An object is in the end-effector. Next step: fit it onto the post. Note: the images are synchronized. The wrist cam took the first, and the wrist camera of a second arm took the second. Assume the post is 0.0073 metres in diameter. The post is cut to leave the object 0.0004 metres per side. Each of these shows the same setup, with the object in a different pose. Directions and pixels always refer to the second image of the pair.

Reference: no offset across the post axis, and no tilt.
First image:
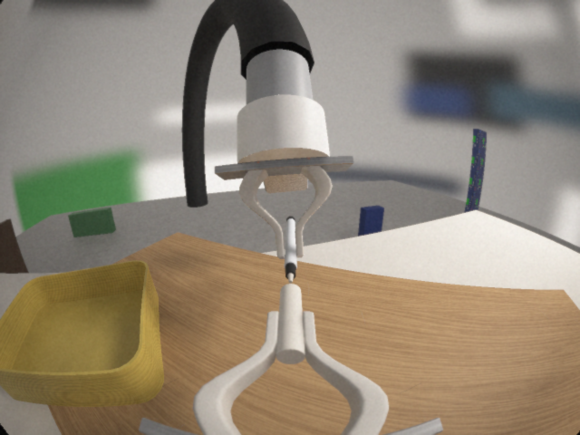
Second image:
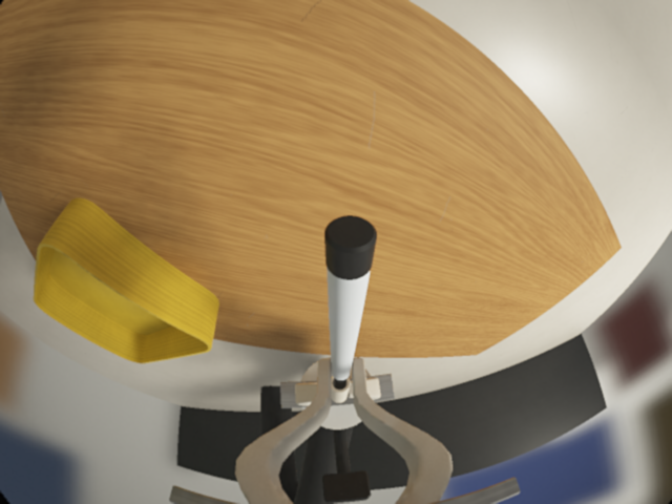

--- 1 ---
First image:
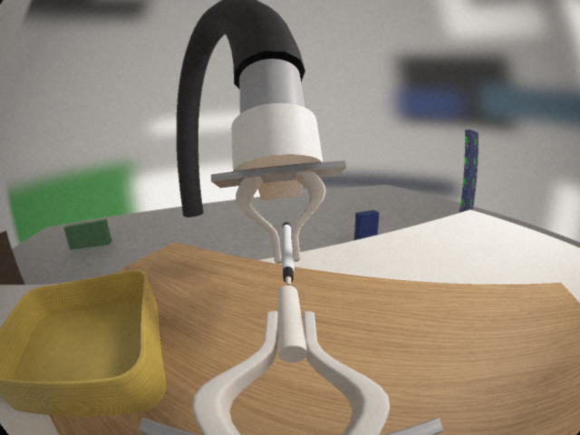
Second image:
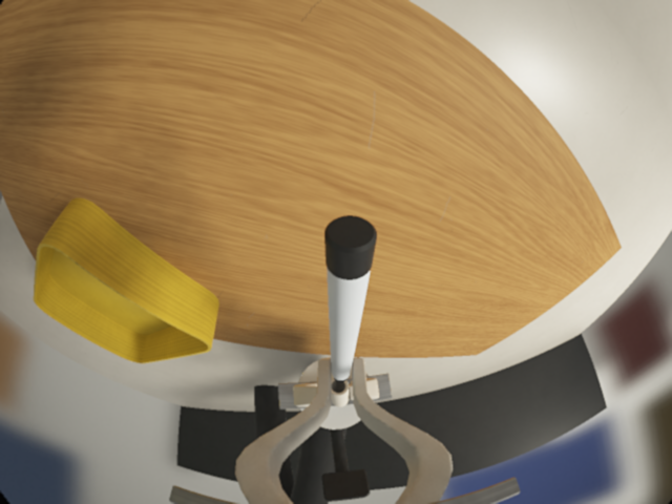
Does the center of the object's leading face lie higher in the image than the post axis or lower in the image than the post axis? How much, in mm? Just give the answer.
Lower, 1.6 mm
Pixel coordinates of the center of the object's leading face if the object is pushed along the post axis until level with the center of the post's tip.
(338, 382)
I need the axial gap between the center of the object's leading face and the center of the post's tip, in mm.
10.9 mm

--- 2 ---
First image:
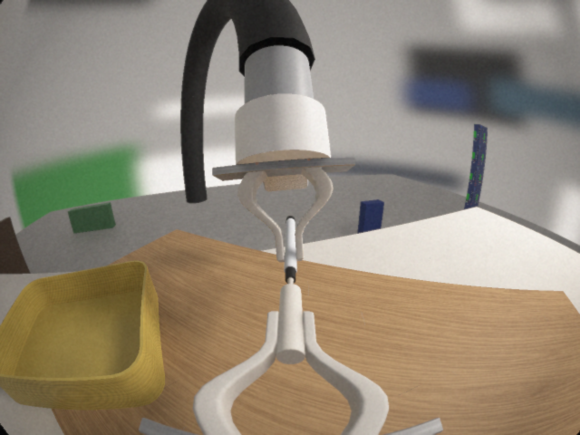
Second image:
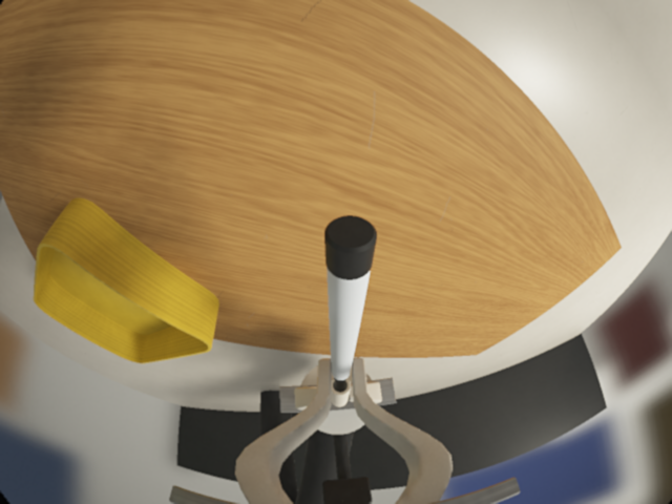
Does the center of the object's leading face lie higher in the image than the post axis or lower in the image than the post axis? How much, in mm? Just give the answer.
Lower, 1.9 mm
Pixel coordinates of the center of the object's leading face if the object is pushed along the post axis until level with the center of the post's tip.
(340, 382)
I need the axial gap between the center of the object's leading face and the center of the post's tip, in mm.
6.7 mm

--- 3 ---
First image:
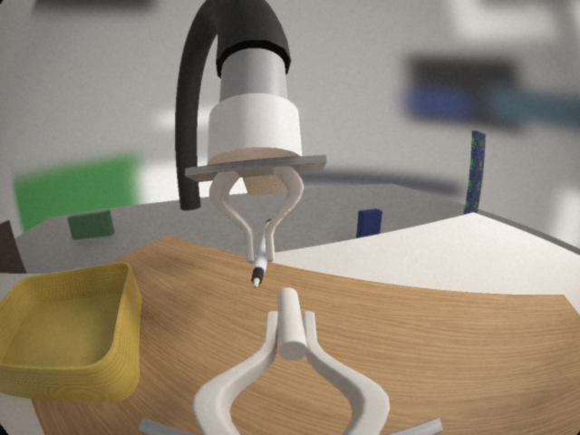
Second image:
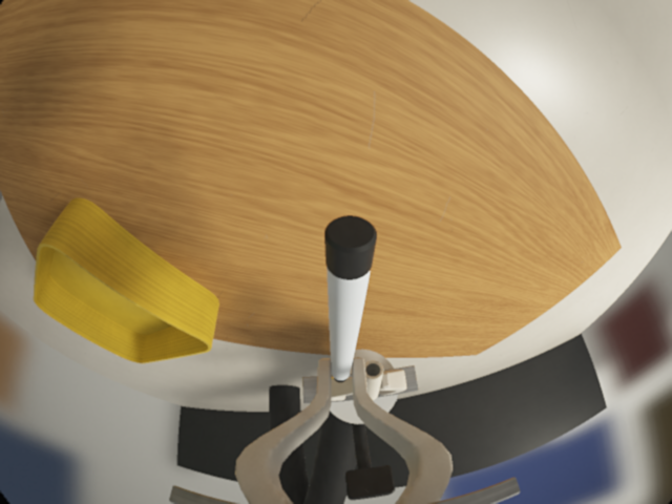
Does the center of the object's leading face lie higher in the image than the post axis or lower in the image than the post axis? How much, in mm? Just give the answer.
Higher, 5.7 mm
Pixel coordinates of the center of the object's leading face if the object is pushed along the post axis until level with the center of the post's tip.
(373, 368)
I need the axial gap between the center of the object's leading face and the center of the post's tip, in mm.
2.6 mm

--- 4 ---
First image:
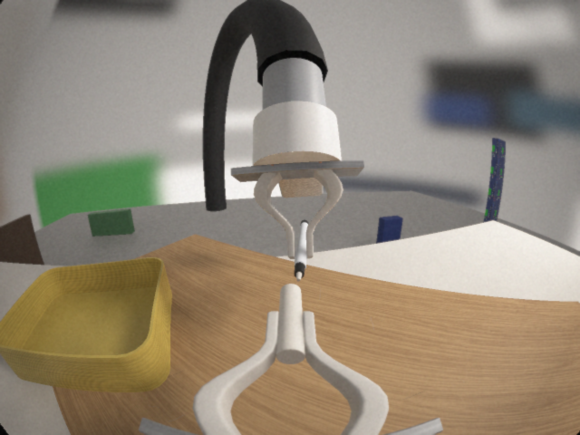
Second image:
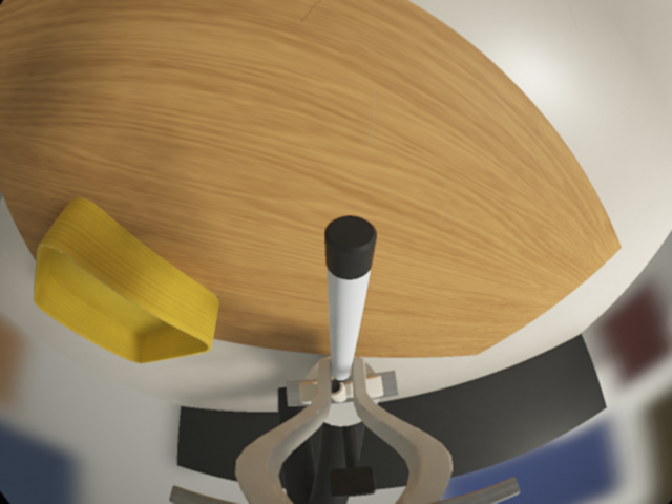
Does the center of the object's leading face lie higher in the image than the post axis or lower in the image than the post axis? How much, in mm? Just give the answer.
Lower, 1.1 mm
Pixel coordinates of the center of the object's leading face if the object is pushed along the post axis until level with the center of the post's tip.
(333, 381)
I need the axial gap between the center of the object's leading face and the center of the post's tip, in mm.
13.5 mm
